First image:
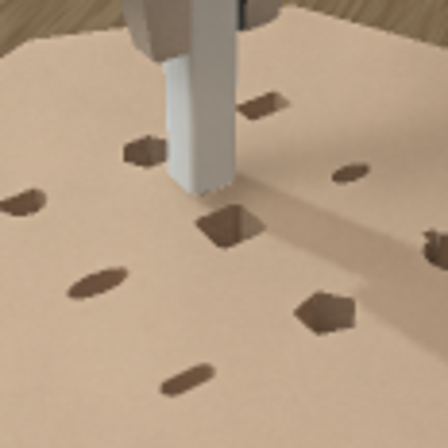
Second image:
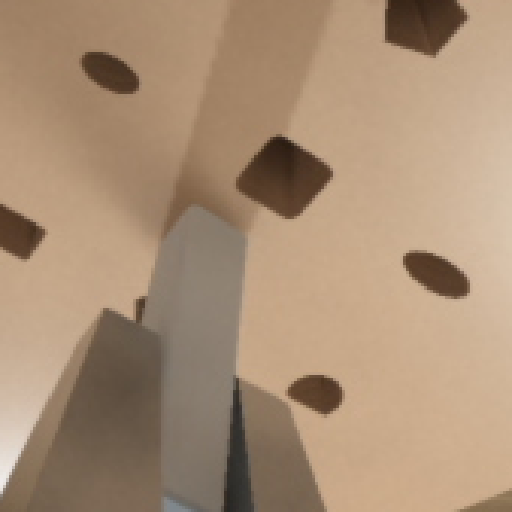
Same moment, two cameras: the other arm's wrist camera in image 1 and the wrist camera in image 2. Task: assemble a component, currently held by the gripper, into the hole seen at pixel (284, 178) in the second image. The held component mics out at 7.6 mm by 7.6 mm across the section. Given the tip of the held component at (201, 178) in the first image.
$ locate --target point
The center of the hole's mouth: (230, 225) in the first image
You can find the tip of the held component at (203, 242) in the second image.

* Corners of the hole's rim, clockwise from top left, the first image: (190, 221), (238, 201), (270, 229), (222, 250)
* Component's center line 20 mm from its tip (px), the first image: (200, 48)
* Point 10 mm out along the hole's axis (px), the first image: (228, 164)
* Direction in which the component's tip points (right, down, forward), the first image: [0.01, 0.69, 0.72]
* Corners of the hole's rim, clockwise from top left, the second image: (275, 131), (338, 171), (292, 223), (230, 186)
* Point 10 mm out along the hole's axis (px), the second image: (285, 234)
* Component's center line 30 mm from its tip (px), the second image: (172, 439)
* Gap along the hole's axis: 0.3 mm
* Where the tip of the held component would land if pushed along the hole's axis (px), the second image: (203, 240)
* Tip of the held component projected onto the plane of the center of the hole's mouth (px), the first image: (201, 180)
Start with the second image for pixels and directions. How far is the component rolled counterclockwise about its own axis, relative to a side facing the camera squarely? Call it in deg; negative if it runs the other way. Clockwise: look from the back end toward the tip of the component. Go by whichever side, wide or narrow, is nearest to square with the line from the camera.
-26.1
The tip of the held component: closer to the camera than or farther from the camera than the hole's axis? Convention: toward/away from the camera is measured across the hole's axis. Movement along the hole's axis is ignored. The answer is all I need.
Farther
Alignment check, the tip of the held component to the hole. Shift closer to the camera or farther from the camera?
Closer
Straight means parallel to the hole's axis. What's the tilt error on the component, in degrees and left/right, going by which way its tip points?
2.4° right
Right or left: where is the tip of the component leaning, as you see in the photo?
right
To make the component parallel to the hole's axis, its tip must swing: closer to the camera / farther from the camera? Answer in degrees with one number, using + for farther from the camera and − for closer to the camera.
-1.5
